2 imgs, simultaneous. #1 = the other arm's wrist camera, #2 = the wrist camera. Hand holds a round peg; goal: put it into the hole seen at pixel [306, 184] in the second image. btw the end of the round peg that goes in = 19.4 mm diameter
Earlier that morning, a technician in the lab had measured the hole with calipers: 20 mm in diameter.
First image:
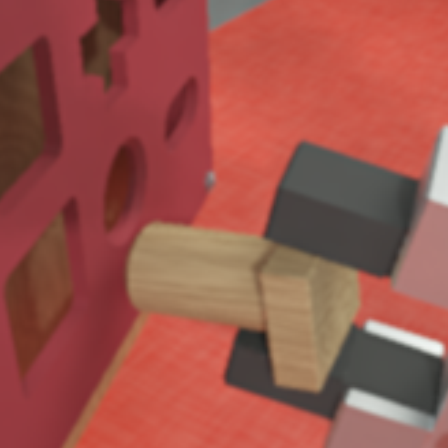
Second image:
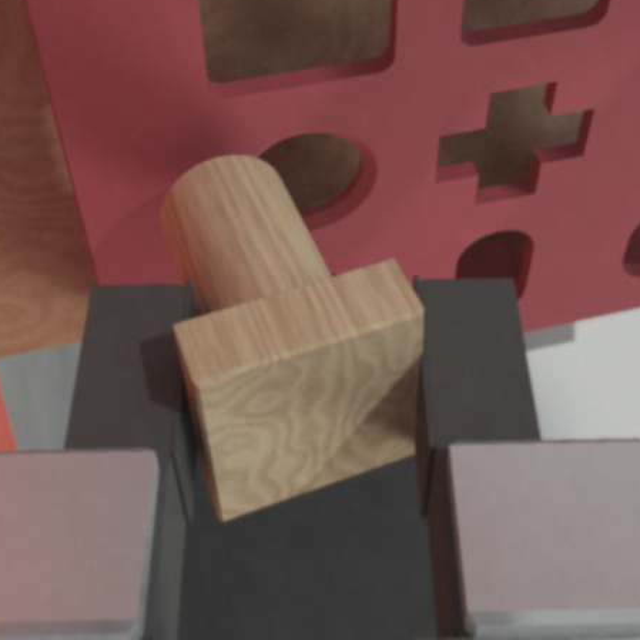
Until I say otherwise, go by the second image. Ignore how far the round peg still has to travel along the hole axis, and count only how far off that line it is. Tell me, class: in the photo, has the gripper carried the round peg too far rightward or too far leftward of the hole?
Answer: It has carried it too far leftward.
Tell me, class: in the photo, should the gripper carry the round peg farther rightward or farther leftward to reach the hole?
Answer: It should carry it farther rightward.
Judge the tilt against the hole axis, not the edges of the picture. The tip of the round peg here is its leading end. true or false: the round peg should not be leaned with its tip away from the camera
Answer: true
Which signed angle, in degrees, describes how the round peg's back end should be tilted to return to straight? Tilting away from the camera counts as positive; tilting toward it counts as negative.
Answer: +6°
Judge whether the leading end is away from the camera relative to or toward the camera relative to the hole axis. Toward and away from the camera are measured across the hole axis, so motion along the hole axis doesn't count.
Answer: toward
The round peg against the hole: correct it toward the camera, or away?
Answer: away
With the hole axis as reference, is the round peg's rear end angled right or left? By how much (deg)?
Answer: right, 8 deg
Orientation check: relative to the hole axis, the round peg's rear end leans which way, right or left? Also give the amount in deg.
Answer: right, 8 deg
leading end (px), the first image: (143, 266)
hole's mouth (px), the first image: (126, 191)
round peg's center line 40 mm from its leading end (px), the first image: (316, 291)
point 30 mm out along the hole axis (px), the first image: (262, 212)
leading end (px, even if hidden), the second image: (219, 198)
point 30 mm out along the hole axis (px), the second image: (352, 334)
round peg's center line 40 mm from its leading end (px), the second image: (306, 395)
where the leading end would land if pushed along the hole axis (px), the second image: (213, 174)
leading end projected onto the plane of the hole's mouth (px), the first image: (120, 262)
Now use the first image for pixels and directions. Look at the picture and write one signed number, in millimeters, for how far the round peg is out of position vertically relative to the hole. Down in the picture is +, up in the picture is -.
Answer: +15.3 mm
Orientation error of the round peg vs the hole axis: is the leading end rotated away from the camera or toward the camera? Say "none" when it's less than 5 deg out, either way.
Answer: away
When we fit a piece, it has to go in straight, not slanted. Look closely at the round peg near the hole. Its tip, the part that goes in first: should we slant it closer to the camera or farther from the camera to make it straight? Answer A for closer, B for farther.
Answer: A
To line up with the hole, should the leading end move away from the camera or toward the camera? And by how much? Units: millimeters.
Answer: toward, 4.3 mm
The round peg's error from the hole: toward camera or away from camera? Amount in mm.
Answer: Away from camera, 4.3 mm.
